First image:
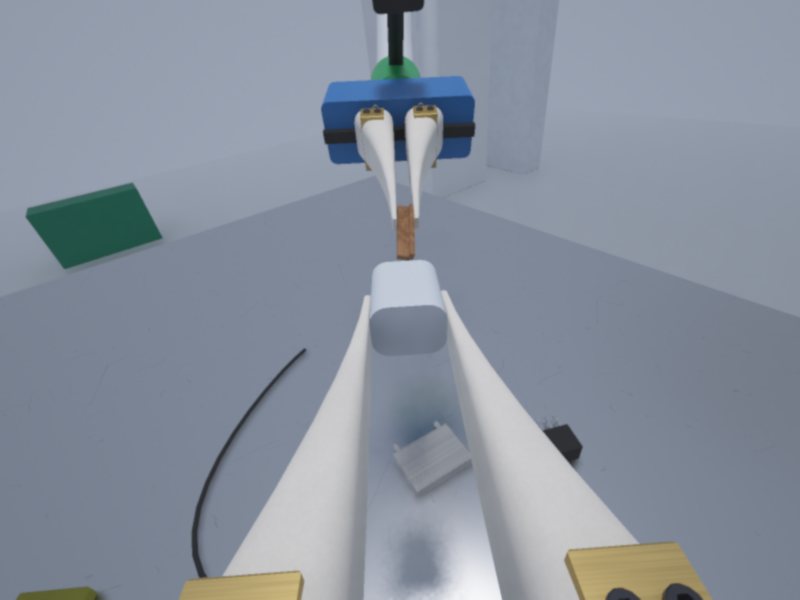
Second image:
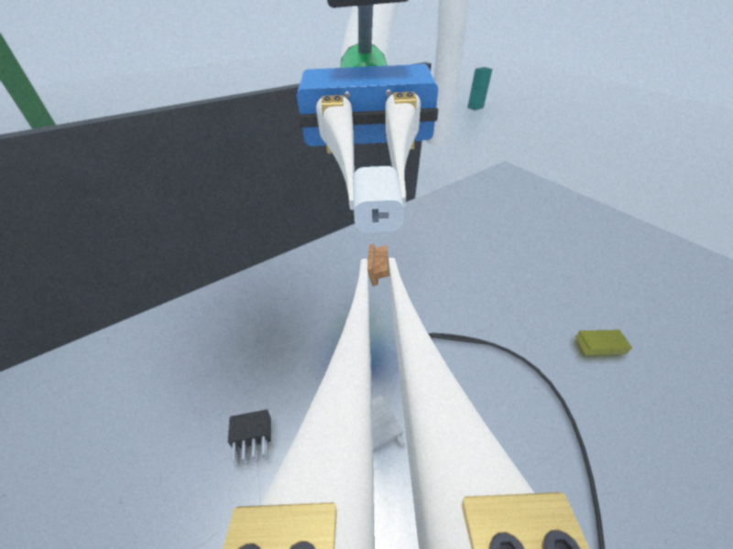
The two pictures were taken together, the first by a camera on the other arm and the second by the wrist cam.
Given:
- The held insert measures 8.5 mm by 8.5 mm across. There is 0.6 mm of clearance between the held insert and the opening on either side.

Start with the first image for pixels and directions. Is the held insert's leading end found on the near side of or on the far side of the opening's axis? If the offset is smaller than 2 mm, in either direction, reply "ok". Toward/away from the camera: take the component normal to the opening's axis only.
ok
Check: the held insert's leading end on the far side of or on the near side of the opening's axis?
far side
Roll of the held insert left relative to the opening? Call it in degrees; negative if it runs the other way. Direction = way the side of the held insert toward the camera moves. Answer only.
-15
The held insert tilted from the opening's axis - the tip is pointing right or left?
left
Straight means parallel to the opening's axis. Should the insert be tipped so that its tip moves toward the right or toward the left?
Its tip should move toward the right.
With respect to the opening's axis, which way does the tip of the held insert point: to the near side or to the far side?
far side
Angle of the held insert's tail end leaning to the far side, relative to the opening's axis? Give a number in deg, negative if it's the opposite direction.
-25
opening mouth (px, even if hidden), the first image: [402, 282]
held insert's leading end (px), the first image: [405, 258]
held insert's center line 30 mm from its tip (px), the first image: [404, 216]
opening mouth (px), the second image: [380, 216]
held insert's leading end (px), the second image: [379, 249]
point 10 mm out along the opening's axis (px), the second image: [381, 227]
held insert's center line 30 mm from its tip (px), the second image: [379, 269]
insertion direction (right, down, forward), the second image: [-0.05, -0.74, 0.68]
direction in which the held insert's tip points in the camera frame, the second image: [0.02, -0.38, 0.92]
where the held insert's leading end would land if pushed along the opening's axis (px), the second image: [376, 218]
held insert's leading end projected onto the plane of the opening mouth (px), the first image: [407, 284]
